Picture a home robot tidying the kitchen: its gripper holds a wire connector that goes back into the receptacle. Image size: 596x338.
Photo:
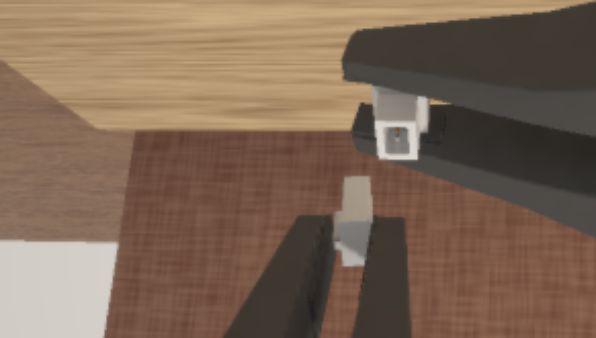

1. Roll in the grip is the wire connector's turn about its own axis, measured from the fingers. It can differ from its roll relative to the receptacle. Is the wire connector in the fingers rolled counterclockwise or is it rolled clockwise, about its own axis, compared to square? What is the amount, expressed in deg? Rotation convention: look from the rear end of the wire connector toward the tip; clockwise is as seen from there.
counterclockwise, 1°
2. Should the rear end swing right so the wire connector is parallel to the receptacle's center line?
no
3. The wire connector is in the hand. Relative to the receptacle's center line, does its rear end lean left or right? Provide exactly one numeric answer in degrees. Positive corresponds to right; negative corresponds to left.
4
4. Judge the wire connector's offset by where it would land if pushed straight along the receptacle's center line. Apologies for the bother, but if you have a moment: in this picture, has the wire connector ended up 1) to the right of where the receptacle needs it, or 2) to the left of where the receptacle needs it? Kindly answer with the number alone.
2
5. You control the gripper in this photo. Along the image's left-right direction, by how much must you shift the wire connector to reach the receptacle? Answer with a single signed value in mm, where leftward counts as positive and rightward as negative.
-6 mm
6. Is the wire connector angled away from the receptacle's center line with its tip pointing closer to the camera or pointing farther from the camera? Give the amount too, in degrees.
farther, 19°
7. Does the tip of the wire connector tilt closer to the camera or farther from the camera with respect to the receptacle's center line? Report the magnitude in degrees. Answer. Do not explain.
farther, 19°
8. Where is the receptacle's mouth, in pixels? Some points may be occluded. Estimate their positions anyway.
(396, 141)
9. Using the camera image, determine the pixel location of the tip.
(358, 192)
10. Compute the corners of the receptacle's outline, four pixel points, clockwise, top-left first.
(382, 126), (408, 127), (409, 154), (385, 154)
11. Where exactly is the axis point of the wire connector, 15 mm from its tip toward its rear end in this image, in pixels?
(356, 240)
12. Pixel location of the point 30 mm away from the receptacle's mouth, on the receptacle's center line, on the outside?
(382, 271)
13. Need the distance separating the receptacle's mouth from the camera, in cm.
14.6 cm
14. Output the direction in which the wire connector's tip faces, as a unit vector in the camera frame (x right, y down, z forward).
[-0.09, -0.56, 0.82]
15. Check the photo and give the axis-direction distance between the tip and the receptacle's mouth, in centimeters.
1.4 cm
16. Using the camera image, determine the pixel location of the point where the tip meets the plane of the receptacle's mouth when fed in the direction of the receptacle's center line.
(366, 136)
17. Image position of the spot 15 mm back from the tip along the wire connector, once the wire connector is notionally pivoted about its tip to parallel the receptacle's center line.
(348, 261)
